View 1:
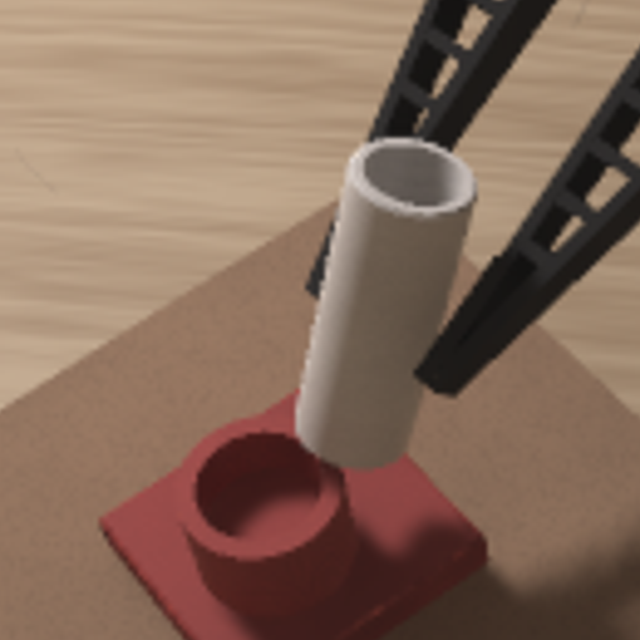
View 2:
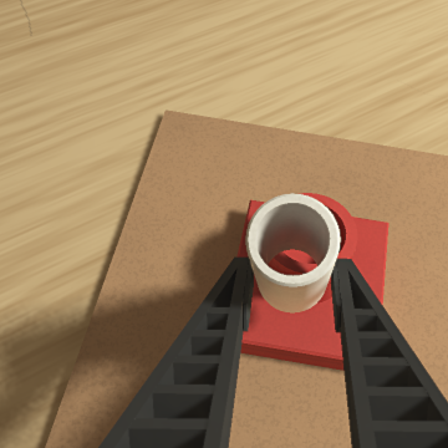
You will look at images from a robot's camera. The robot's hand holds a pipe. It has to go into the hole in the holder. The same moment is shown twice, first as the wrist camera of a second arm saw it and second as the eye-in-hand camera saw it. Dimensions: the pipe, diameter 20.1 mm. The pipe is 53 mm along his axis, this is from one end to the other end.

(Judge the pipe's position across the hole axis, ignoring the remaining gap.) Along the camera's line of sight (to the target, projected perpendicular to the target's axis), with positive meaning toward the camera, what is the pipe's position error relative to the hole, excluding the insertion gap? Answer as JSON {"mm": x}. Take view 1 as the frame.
{"mm": -4.6}
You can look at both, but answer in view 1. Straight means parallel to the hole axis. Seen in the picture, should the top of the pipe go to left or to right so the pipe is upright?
left
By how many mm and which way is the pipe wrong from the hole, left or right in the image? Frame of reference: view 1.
17.8 mm right
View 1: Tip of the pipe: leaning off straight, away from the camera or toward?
Toward
